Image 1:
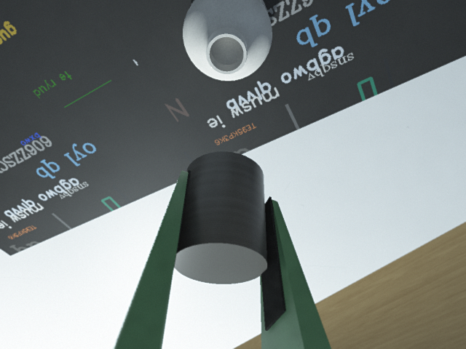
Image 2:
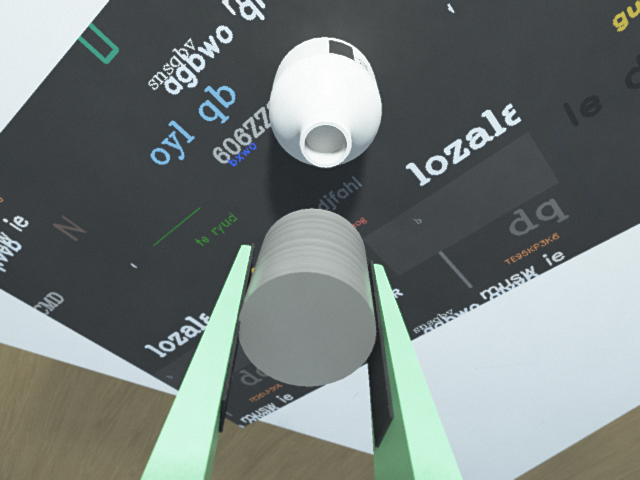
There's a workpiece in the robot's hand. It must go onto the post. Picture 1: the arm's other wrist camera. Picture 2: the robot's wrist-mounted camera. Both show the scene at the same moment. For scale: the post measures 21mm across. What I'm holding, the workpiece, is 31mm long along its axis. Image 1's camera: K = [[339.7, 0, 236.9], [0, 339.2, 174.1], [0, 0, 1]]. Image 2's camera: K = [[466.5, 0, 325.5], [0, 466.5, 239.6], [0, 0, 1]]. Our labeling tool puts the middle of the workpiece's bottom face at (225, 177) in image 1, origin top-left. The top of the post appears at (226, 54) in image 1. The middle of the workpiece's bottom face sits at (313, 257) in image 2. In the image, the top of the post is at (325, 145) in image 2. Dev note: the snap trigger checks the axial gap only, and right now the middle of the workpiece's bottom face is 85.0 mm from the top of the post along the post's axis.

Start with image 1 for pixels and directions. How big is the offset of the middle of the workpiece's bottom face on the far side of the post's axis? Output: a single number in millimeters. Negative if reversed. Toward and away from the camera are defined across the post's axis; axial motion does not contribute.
12.1

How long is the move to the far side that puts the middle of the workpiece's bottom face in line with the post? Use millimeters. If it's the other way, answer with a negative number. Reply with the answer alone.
-12.1

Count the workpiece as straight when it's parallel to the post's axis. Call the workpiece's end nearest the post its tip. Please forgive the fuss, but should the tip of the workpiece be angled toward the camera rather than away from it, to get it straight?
No

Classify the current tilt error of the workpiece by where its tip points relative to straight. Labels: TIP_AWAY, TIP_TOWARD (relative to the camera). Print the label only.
TIP_TOWARD
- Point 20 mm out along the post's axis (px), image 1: (225, 69)
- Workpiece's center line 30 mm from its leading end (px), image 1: (220, 263)
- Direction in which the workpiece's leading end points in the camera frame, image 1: [0.02, -0.77, 0.64]
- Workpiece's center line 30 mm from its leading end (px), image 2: (307, 330)
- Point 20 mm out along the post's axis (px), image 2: (325, 169)
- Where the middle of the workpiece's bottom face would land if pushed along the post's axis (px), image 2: (316, 117)
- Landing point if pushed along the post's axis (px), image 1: (228, 78)
